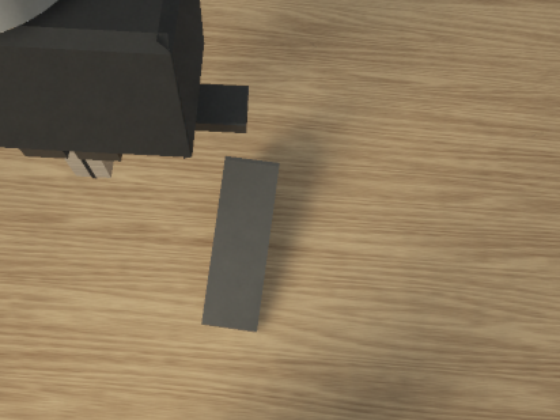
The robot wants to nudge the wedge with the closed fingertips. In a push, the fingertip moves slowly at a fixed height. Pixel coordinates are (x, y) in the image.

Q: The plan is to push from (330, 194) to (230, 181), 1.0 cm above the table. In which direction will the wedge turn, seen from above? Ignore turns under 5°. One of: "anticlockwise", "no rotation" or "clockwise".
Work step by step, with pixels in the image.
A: In the image, it goes mostly left.
The center of mass is at (244, 226).
The push's line passes above the center of mass.
Pushing left, above the center of mass, turns it counterclockwise.
Answer: anticlockwise
